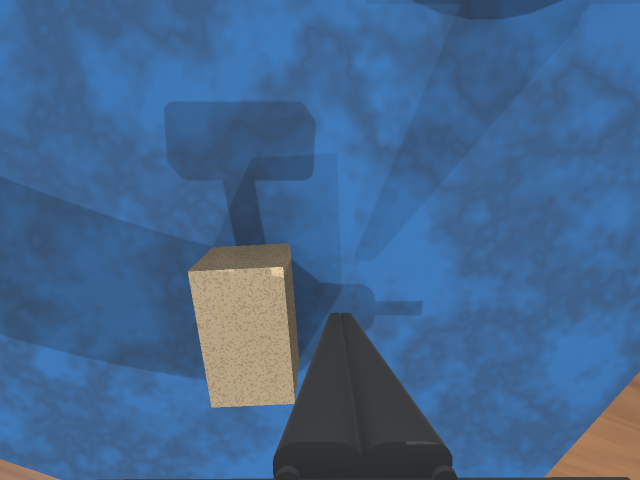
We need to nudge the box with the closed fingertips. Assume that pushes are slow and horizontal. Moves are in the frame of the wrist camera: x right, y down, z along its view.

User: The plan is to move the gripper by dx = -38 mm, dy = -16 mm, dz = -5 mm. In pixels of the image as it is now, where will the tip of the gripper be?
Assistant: (260, 283)

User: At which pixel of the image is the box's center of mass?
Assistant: (252, 322)

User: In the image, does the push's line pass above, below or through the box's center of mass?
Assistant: Above it

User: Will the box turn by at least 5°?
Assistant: Yes.
